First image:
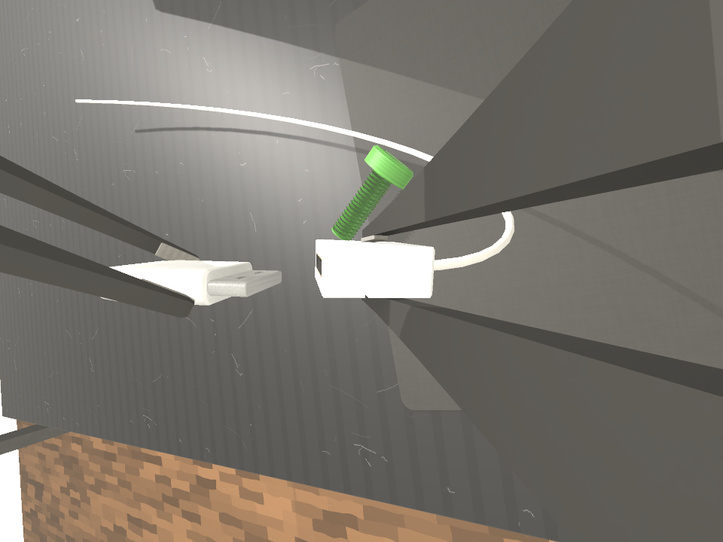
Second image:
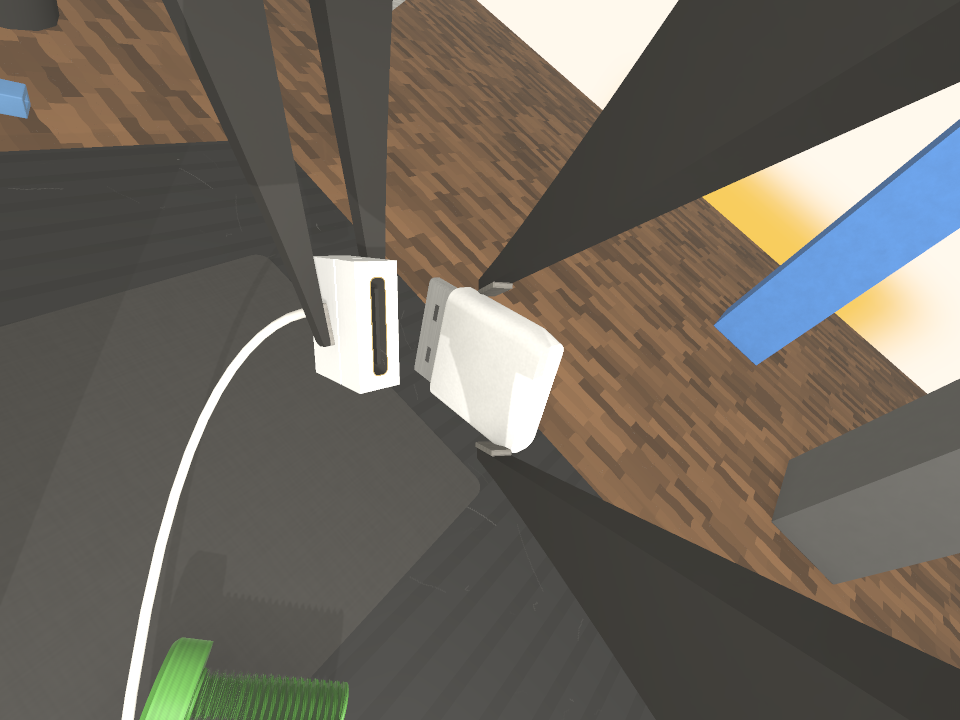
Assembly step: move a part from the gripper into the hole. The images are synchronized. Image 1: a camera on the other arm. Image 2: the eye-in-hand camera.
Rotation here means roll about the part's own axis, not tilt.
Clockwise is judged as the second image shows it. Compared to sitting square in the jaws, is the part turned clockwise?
No

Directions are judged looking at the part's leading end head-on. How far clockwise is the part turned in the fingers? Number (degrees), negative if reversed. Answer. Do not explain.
13

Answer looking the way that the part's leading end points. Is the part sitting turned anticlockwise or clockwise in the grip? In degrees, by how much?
13 degrees anticlockwise

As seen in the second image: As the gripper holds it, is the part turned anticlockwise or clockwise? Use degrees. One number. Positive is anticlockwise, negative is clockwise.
13
